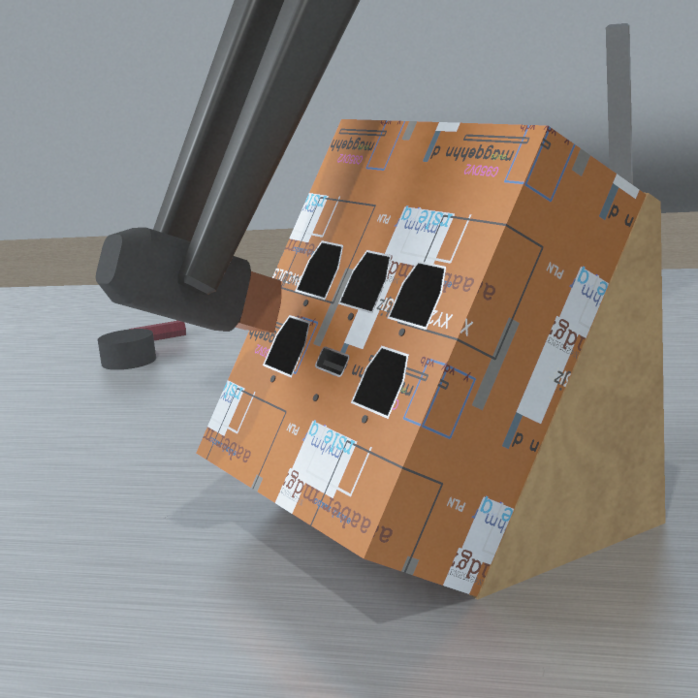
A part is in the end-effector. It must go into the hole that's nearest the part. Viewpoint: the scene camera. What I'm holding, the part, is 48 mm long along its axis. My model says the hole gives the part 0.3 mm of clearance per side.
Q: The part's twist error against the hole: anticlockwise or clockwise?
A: The twist error is anticlockwise.
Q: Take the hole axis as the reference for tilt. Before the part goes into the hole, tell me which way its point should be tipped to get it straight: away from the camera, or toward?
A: Toward
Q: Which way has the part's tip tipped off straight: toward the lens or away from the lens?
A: Away from the lens, by 3°.
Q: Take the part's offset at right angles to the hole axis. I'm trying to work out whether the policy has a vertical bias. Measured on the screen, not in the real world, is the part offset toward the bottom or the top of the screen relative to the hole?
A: Top
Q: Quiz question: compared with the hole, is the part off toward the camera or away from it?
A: Away from it
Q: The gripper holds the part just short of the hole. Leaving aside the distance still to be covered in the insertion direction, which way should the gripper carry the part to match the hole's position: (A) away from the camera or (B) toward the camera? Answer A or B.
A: B
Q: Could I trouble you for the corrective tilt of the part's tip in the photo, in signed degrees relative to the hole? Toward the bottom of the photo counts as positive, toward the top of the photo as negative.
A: +7°
